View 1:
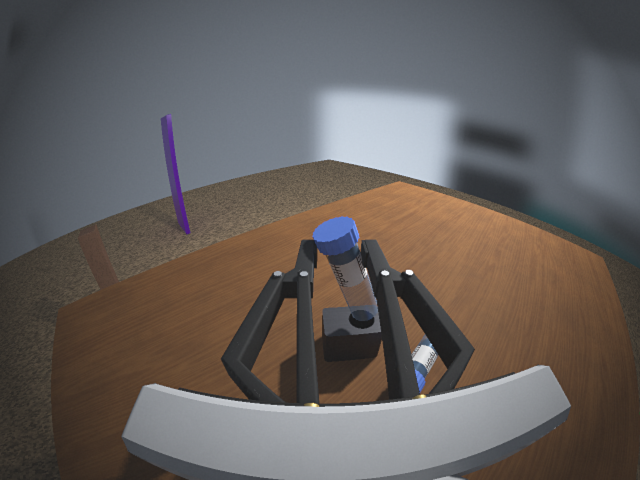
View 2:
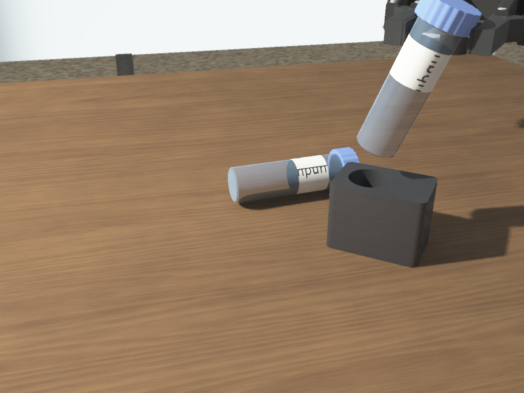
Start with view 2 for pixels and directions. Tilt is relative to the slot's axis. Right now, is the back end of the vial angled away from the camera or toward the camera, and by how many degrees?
Toward the camera, 4 degrees
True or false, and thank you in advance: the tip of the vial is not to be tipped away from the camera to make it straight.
True
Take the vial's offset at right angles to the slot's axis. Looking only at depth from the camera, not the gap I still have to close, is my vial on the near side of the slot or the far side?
It's on the far side.
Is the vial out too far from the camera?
Yes
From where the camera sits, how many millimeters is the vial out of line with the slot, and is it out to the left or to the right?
1.4 mm, to the right
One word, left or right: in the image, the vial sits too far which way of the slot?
right
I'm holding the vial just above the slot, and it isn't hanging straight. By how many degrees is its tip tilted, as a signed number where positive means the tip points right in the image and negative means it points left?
-20°
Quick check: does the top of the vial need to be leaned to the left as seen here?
Yes.
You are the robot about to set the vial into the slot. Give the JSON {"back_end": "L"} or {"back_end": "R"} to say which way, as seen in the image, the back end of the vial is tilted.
{"back_end": "R"}
